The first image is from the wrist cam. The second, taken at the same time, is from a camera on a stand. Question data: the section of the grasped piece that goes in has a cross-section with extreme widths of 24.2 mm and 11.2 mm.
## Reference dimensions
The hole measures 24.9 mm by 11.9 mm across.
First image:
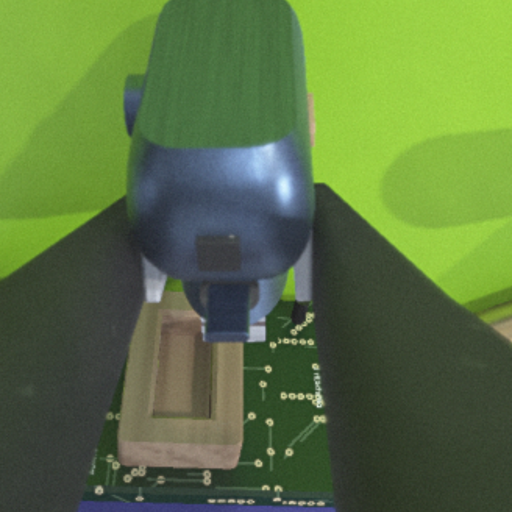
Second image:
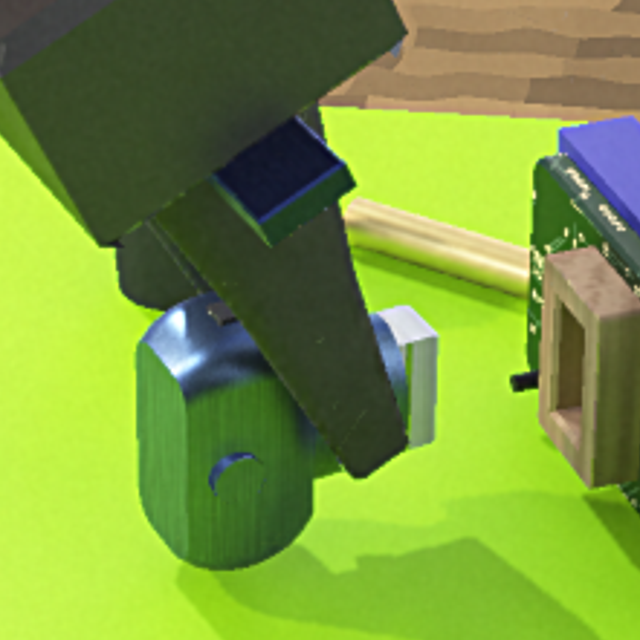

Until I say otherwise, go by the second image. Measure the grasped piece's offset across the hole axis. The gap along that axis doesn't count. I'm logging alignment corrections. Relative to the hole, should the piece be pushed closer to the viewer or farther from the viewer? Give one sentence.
It should be pushed closer to the viewer.
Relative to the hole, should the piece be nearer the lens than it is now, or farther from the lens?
Nearer
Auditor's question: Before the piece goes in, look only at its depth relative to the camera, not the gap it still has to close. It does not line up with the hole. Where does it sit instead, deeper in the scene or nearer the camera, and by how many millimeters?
Deeper in the scene, 6.9 mm
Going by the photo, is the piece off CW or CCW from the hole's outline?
It's off 2° CW.
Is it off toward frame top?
Yes
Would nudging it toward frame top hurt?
Yes
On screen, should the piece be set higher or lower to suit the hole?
lower
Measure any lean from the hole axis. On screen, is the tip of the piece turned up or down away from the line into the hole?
up
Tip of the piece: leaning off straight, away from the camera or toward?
Away
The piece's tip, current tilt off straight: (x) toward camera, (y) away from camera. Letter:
y
